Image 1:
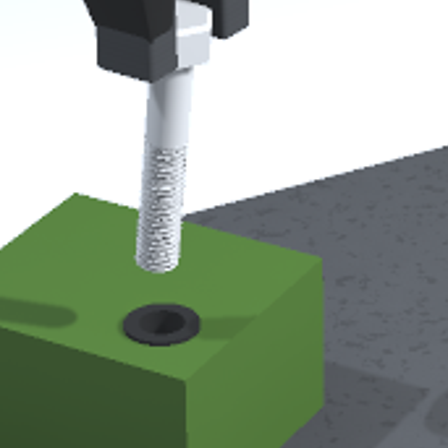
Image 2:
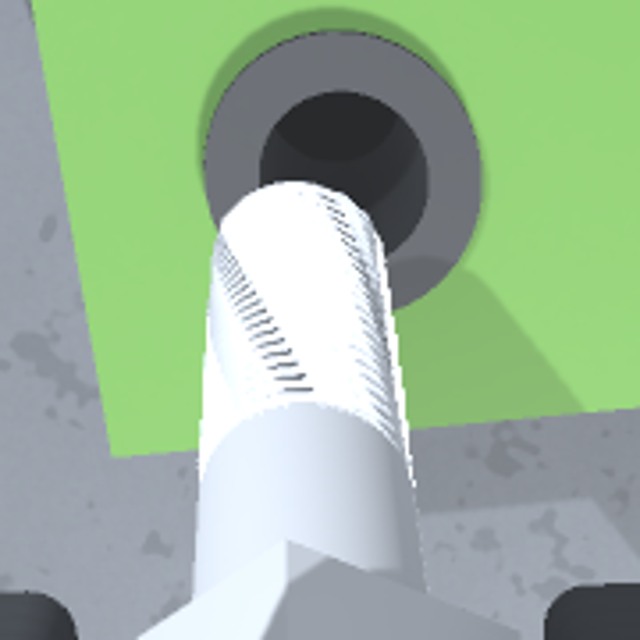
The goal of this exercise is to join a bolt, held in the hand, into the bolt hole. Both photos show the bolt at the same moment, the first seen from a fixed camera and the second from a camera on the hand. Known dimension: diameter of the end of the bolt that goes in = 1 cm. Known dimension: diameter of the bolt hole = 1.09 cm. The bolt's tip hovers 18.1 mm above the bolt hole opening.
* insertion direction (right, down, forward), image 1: [0.00, 0.90, 0.43]
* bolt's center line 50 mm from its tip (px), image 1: [171, 71]

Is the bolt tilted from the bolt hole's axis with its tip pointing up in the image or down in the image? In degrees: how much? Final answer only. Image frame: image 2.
up, 6.5 deg
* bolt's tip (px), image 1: [156, 261]
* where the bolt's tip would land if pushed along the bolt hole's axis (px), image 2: [296, 203]
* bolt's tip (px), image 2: [298, 264]
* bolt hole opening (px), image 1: [161, 322]
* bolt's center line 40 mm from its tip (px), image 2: [310, 575]
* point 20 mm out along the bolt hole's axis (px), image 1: [159, 247]
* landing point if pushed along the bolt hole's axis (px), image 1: [158, 329]
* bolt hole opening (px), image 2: [344, 180]

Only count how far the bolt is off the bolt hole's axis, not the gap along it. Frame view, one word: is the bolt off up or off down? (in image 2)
down

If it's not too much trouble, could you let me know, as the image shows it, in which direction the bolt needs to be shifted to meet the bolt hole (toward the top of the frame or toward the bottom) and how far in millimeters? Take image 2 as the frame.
Toward the top of the frame, 1 mm
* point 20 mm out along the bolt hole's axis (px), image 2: [353, 244]

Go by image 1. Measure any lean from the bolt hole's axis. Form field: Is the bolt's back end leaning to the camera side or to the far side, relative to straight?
The back end leans 3.9° to the camera side.
